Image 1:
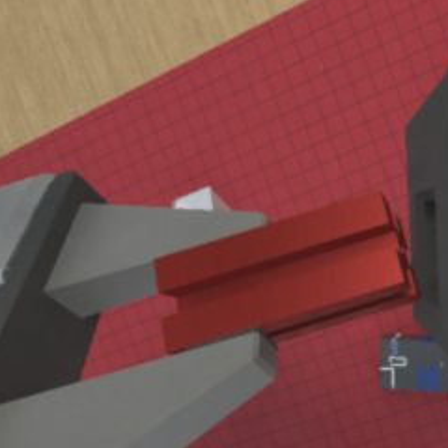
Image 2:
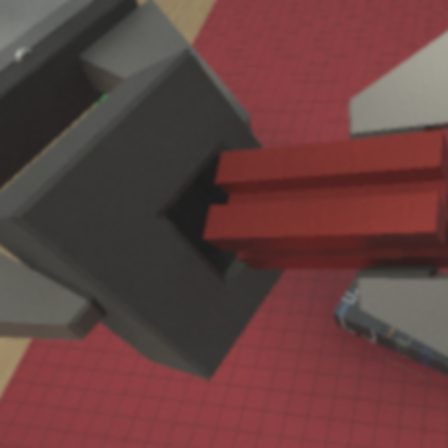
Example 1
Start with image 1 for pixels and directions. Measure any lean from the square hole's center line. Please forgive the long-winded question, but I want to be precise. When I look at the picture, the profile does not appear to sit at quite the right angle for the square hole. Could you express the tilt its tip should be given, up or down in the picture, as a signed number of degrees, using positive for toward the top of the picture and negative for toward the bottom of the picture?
-14°
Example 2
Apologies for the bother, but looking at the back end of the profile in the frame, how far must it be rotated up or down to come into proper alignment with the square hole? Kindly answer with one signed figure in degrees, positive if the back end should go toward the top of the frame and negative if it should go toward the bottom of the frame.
+14°
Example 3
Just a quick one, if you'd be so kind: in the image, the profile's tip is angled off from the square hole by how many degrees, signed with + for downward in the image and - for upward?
-14°
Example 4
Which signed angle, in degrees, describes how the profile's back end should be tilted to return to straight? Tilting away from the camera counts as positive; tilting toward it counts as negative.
-15°
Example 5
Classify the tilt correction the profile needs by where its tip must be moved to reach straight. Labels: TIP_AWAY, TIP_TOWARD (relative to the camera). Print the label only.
TIP_AWAY
